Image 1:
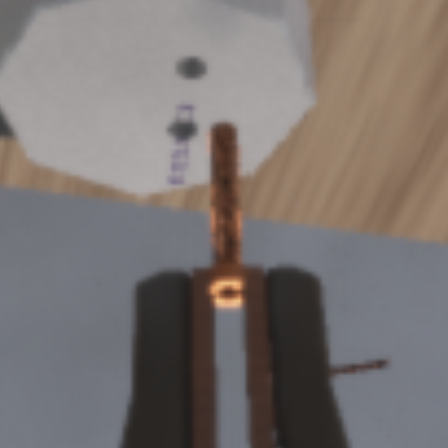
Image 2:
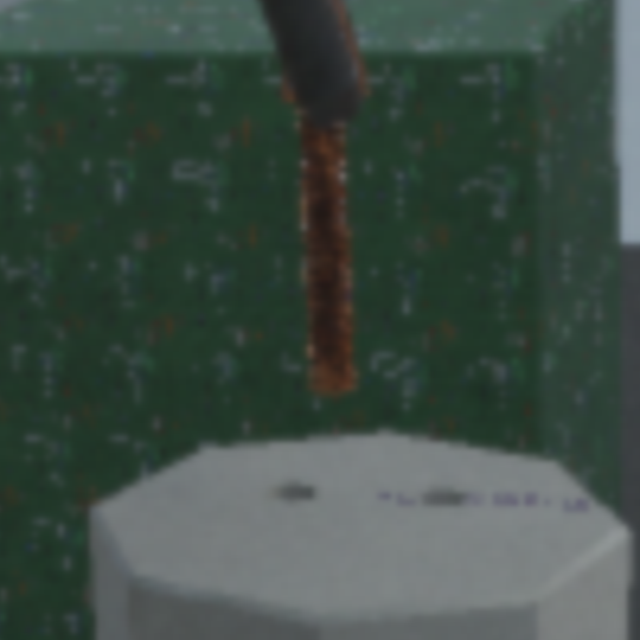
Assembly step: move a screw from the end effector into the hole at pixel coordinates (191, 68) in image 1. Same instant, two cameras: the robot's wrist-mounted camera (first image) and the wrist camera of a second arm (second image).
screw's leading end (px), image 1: (223, 130)
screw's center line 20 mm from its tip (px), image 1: (227, 285)
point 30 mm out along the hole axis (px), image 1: (197, 307)
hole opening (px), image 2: (292, 492)
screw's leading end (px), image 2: (332, 387)
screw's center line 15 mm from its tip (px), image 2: (322, 157)
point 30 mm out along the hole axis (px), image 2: (283, 21)
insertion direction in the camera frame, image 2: [0.00, 0.90, 0.44]
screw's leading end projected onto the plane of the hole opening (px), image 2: (333, 477)
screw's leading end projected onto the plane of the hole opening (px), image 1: (221, 84)
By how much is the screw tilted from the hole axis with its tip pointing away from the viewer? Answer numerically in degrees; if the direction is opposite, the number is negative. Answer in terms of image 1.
+2
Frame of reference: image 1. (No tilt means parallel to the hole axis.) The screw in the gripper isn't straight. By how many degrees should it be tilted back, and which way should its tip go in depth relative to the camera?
2°, tip toward the camera
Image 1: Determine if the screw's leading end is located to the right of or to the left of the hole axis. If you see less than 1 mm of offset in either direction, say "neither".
right
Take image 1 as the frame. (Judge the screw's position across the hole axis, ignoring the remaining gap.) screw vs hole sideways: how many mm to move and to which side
3.1 mm, left
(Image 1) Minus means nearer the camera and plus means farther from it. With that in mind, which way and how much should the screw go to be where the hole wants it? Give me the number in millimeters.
-2.7 mm
